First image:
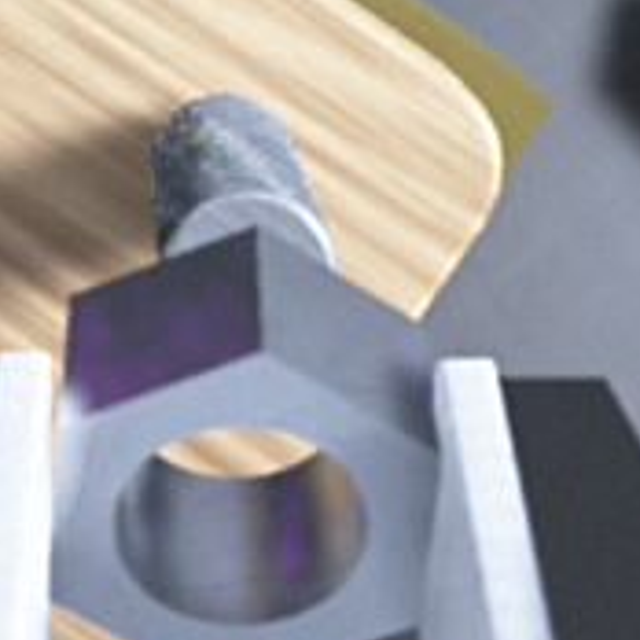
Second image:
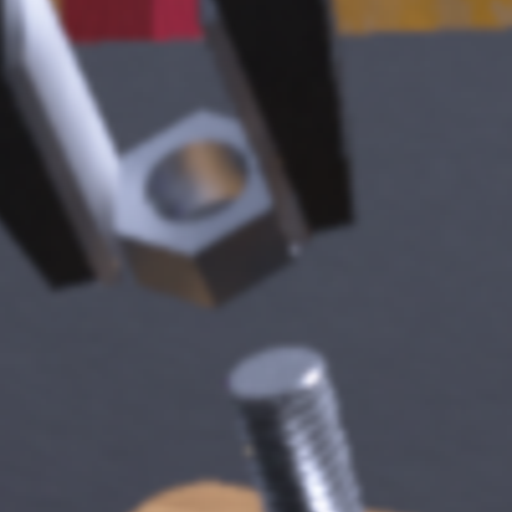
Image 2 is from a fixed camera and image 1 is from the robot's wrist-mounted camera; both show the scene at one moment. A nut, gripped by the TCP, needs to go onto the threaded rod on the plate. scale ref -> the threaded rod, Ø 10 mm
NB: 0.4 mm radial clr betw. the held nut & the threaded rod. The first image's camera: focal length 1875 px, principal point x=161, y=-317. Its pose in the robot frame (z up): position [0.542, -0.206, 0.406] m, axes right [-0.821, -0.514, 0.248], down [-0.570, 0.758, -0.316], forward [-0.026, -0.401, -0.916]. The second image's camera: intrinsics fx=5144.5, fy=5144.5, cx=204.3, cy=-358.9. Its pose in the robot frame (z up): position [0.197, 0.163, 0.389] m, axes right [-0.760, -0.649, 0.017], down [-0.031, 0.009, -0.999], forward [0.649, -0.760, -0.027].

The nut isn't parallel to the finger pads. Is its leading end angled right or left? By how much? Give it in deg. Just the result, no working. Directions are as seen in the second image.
0°

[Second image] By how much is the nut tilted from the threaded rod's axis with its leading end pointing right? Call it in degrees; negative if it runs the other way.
6

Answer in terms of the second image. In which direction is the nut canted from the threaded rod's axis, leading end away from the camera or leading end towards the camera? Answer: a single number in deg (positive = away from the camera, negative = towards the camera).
20

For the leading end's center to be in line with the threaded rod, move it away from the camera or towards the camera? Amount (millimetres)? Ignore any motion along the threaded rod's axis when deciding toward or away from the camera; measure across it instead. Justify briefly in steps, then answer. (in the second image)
The second image: leading end at x=220, y=239, threaded rod at x=274, y=371
The first image: leading end at x=235, y=385, threaded rod at x=249, y=281
Let g be the gap along the axis, d the offset away from the second image's camera, and s the offset to the right in the second image
s ≈ -1.7 mm
In the second image it looks 13.7 mm out along the axis: 0.89 g + 0.45 d = 13.7
In the first image it looks 4.3 mm out along the axis: 0.32 g - 0.95 d + 0.04 s = 4.3
Solving: g = 15.1 mm, d = 0.5 mm
=> Towards, 0.5 mm
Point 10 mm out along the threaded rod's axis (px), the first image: x=264, y=348
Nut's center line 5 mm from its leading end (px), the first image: x=238, y=466
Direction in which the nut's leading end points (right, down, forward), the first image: [0.01, -0.36, 0.93]
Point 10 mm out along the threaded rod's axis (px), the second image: x=250, y=282
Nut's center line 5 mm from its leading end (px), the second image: x=206, y=205
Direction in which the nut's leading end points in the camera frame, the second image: [0.28, 0.73, 0.63]
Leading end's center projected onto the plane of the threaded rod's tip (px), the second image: x=257, y=374
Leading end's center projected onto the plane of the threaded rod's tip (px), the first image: x=217, y=279

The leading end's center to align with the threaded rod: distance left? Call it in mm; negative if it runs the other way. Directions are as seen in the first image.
-1.7

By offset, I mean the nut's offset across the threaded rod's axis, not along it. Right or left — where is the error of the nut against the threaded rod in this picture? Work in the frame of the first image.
Left
